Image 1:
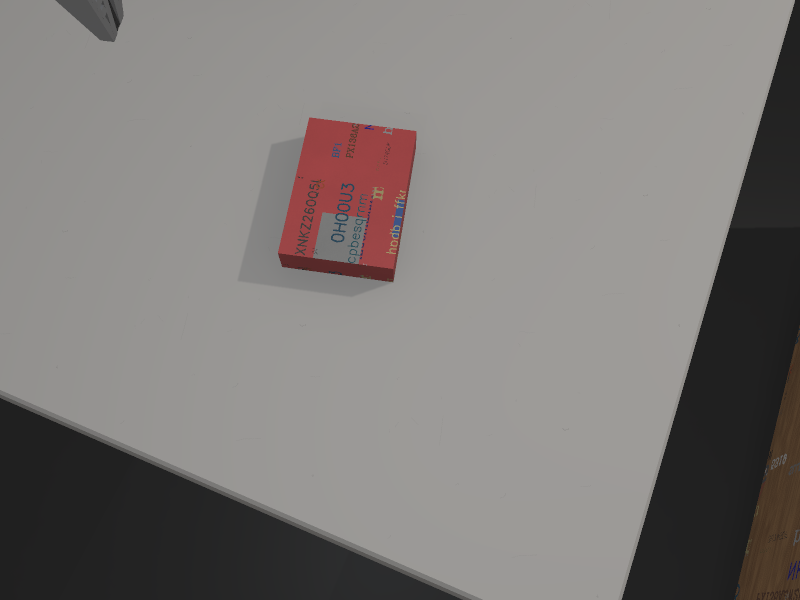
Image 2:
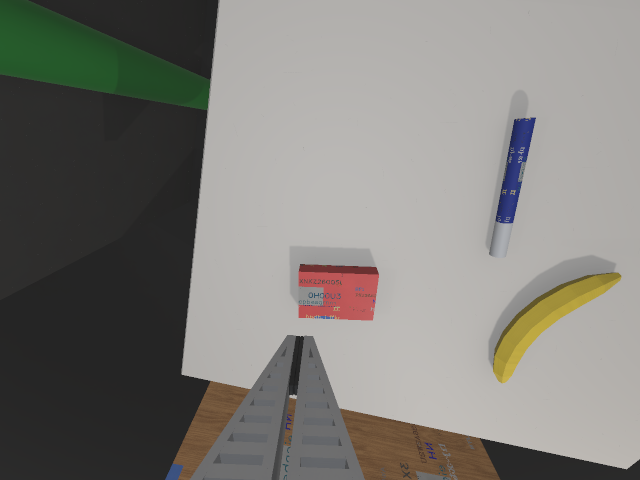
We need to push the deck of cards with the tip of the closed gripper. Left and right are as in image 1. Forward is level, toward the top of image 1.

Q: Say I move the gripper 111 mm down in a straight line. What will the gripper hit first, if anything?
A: Nothing
